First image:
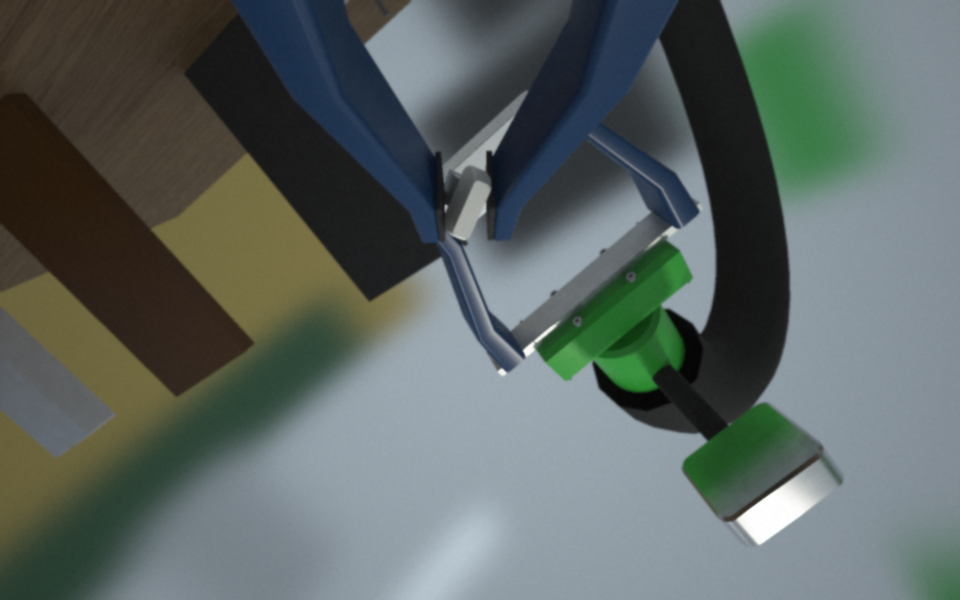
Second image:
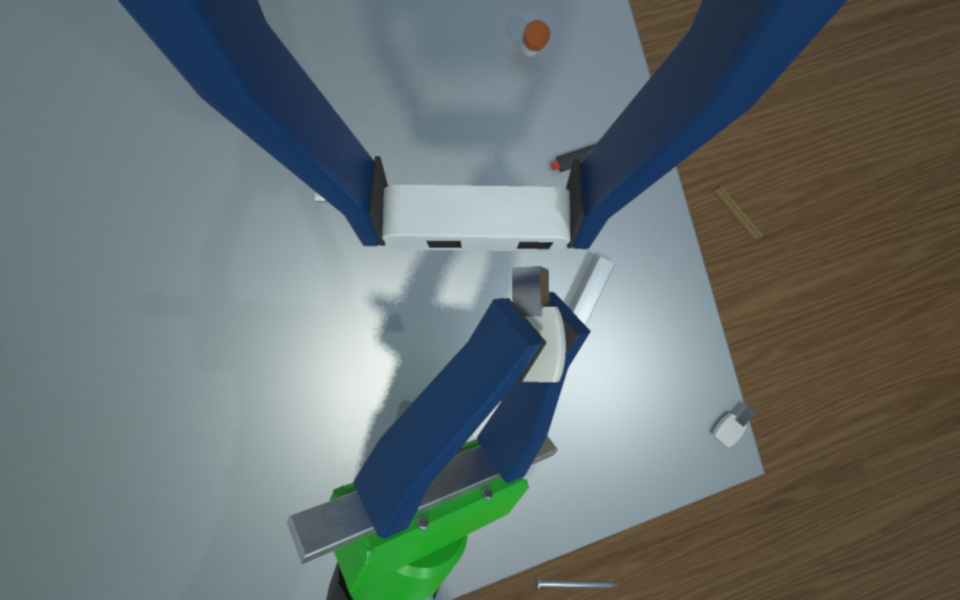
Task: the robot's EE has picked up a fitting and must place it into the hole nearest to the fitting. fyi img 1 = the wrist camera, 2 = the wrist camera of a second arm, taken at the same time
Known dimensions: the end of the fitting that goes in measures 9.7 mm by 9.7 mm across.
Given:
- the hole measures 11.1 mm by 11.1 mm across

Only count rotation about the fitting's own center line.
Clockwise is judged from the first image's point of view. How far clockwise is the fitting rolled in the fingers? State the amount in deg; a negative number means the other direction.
26
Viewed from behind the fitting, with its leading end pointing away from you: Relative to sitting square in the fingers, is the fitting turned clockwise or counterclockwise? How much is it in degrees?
26° clockwise
